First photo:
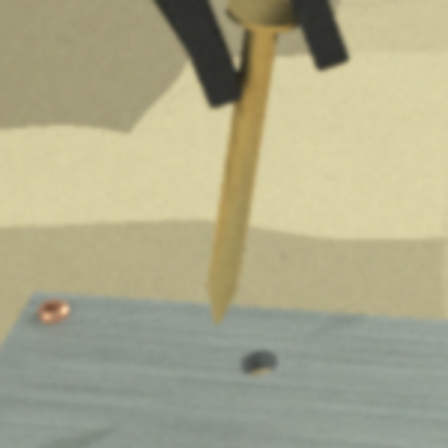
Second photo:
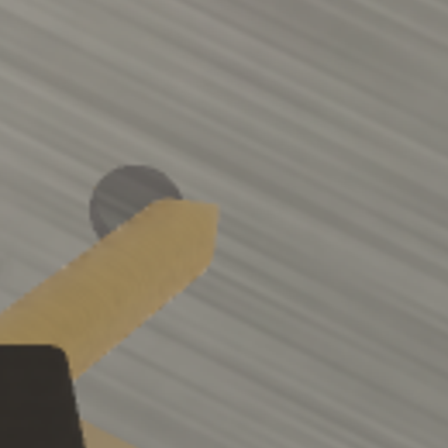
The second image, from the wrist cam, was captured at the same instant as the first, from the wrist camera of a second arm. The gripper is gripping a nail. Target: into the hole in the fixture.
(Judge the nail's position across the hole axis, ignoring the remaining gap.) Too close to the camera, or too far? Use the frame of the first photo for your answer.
Too close.

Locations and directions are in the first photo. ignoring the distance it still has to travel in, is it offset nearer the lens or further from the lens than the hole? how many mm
nearer the lens, 3.8 mm

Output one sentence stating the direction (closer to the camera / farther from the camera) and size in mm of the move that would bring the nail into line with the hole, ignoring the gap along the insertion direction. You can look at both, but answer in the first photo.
Move it 3.8 mm farther from the camera.

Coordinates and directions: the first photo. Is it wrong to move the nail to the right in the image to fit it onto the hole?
No

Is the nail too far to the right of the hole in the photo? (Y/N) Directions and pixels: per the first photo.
N

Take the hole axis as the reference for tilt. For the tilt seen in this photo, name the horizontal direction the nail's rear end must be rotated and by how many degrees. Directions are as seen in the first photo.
Left, 15°
